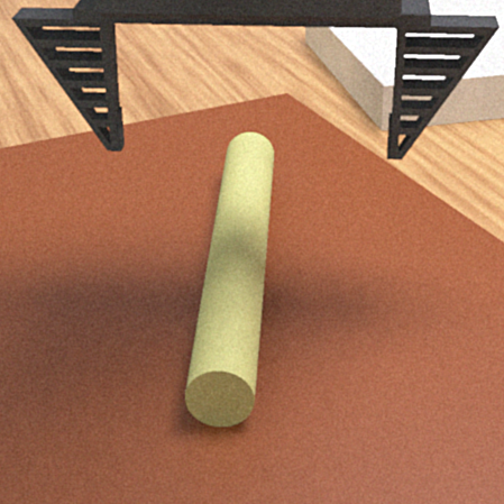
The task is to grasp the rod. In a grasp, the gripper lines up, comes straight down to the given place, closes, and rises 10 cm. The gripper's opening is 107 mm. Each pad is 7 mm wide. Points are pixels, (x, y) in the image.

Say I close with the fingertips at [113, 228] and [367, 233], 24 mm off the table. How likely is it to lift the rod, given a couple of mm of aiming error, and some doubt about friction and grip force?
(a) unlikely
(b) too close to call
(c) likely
a
